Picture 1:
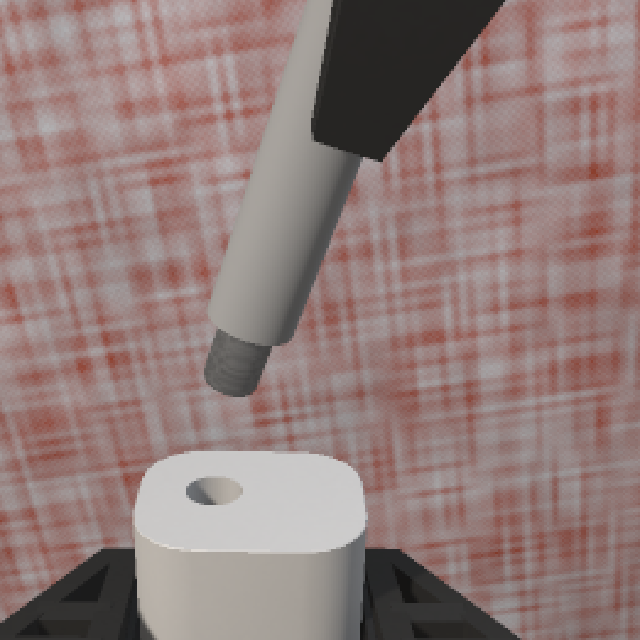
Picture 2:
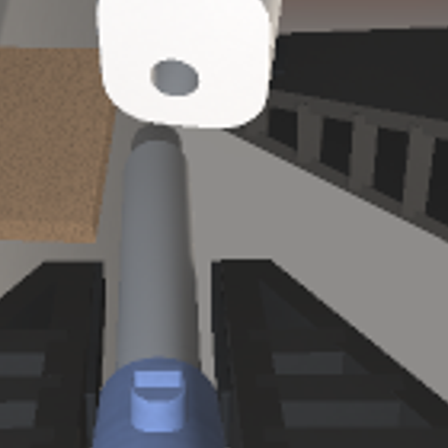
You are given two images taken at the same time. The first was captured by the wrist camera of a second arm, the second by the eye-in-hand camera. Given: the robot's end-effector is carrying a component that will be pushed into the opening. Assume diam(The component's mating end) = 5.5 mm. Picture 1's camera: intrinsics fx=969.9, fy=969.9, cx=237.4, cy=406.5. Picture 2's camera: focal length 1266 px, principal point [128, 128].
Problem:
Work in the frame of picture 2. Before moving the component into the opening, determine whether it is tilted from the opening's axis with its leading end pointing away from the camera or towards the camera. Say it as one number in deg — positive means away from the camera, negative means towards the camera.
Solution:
+19
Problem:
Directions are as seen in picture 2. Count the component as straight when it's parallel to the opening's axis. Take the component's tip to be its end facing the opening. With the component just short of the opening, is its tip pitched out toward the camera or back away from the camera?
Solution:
Back away from the camera
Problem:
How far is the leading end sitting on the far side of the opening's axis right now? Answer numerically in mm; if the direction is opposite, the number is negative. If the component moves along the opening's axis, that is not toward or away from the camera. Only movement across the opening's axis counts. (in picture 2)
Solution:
-1.7
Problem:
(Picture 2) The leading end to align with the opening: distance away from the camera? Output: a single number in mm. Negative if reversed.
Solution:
+1.7
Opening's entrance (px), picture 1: [214, 490]
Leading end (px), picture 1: [229, 380]
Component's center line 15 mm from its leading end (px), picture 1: [277, 246]
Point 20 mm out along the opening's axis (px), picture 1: [210, 305]
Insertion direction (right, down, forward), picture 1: [0.01, 0.90, 0.43]
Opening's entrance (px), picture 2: [174, 78]
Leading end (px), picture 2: [156, 144]
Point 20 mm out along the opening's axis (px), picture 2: [145, 206]
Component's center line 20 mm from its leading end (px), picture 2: [157, 245]
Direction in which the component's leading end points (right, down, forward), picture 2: [0.02, -0.47, 0.88]
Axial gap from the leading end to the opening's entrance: 12.4 mm
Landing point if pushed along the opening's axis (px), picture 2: [174, 67]
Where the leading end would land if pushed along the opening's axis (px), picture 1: [230, 491]
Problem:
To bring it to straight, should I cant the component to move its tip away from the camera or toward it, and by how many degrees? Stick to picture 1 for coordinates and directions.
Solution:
Tip toward the camera, 11°
